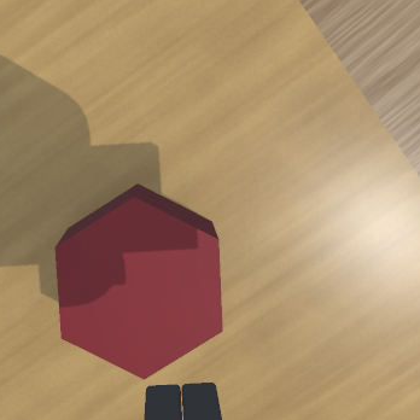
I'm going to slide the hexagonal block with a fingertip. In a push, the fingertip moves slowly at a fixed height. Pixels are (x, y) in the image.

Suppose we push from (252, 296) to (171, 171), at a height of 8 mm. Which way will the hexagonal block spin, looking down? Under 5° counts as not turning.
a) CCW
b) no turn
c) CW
a
